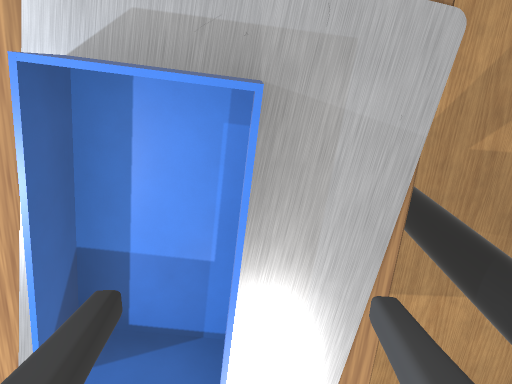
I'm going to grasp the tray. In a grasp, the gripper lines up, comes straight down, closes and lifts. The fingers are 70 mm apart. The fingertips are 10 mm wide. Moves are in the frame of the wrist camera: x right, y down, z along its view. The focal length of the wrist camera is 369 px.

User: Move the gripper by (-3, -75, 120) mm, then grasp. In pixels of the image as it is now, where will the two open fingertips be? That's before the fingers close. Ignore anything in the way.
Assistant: (188, 118) and (303, 122)

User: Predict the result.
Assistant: It's held firmly, and lifts cleanly.

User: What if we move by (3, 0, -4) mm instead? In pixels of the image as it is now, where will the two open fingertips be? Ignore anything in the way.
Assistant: (129, 306) and (387, 312)

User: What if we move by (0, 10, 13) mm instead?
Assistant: (136, 323) and (357, 328)
